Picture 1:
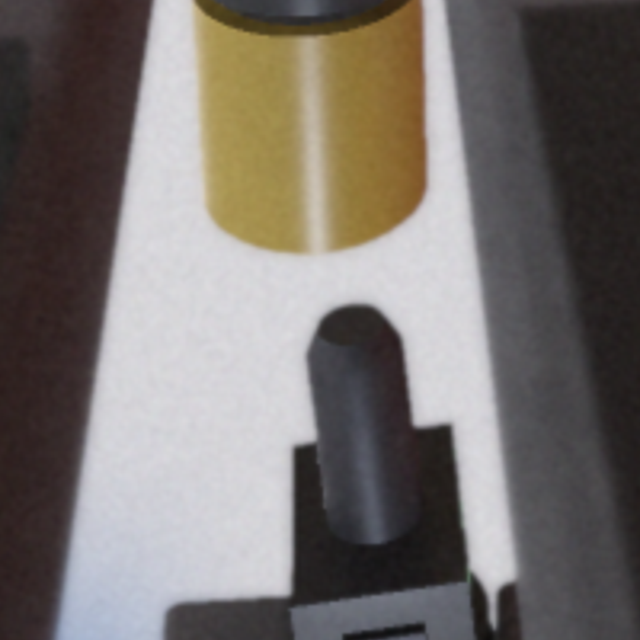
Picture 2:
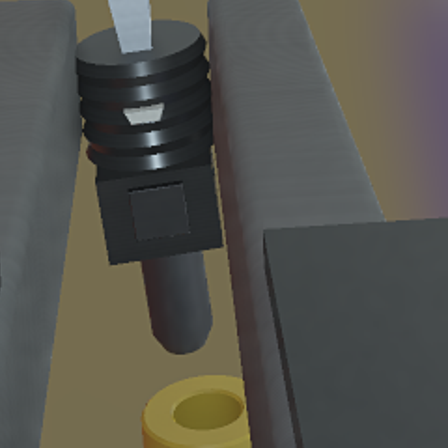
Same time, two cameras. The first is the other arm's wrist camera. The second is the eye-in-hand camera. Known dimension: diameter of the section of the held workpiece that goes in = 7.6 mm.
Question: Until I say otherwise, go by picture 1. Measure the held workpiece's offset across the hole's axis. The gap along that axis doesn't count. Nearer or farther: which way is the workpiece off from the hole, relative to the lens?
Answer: Nearer
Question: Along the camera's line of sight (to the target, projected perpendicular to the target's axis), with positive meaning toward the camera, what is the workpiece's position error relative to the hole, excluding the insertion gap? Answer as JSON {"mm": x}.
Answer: {"mm": 1.8}
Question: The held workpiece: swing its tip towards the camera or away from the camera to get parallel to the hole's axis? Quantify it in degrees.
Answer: towards, 2°
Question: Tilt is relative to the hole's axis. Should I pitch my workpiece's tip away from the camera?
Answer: No.
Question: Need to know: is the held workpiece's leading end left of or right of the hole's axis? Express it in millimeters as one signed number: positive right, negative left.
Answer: 2.2
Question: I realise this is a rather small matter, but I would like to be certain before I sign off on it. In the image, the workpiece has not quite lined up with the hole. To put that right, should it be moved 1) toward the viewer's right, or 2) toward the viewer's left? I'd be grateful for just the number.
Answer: 2
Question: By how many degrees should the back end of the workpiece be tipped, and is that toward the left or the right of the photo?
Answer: 5°, toward the left.
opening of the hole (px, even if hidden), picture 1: (316, 190)
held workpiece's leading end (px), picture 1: (351, 323)
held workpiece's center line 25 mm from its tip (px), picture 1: (387, 597)
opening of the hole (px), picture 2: (207, 408)
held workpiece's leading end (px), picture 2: (185, 342)
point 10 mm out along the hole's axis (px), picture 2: (202, 337)
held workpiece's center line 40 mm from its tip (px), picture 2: (136, 38)
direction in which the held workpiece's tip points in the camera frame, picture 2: [0.11, 0.95, 0.28]
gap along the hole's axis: 10.5 mm
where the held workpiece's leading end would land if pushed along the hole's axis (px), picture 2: (190, 418)
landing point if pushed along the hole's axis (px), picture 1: (346, 202)
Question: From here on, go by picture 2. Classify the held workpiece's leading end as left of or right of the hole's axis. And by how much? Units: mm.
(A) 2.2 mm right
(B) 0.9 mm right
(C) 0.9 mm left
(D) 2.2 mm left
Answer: D
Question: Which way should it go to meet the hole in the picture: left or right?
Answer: Right
